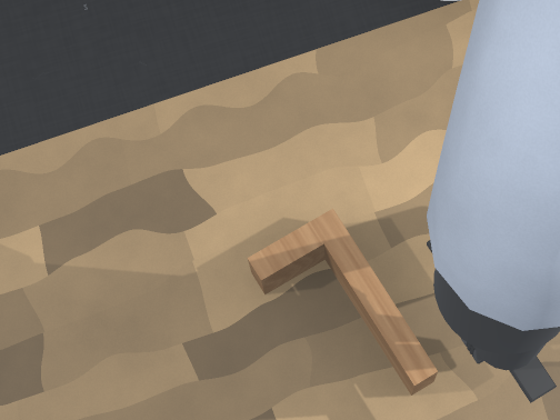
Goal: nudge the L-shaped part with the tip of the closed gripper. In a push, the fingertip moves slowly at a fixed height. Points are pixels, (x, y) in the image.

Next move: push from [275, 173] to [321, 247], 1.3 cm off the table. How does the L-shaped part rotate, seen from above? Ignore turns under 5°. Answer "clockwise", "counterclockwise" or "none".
none
